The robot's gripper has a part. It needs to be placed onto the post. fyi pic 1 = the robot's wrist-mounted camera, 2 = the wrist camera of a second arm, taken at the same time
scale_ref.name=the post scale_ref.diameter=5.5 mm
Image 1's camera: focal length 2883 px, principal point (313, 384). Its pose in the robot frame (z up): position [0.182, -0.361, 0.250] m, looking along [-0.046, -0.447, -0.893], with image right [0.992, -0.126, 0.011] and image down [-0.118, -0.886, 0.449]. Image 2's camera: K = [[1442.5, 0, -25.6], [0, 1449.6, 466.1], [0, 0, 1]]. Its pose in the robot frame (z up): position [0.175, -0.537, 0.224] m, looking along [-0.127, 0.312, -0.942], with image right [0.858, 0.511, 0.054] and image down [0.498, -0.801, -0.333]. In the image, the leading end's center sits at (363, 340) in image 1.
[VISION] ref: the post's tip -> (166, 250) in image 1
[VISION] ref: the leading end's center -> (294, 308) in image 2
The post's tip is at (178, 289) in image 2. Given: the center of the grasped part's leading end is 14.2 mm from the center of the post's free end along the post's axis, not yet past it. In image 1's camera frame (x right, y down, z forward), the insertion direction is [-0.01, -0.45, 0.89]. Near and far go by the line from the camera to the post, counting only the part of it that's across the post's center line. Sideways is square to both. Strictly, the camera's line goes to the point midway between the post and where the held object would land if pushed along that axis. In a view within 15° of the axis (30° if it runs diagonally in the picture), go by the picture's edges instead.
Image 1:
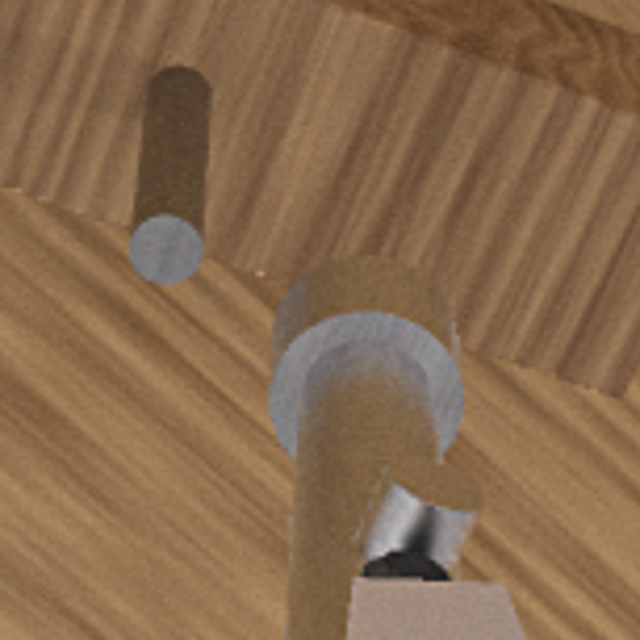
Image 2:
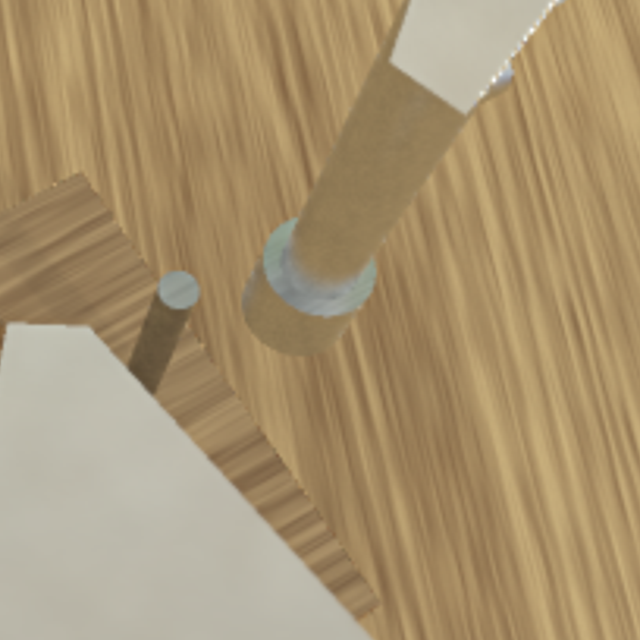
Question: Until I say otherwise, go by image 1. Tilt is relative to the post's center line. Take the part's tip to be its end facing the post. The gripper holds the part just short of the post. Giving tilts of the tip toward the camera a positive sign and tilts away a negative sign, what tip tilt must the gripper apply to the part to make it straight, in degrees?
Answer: +3°
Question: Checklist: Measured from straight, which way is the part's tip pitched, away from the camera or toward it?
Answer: The tip is pitched 3° away from the camera.
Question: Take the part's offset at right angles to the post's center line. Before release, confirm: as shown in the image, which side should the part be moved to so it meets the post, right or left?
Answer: Left
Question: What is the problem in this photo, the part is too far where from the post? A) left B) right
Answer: B
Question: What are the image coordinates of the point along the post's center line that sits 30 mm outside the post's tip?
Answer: (150, 439)
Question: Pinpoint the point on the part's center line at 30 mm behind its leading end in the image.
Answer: (371, 535)
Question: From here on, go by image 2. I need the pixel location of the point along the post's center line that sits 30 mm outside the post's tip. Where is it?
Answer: (229, 168)
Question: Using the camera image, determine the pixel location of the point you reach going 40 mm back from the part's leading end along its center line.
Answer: (412, 106)
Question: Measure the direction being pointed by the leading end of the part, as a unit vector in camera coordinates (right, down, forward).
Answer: [-0.07, 0.37, 0.92]
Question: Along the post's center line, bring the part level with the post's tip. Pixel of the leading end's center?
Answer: (265, 356)
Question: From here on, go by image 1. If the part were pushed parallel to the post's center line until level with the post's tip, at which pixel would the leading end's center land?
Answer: (358, 256)
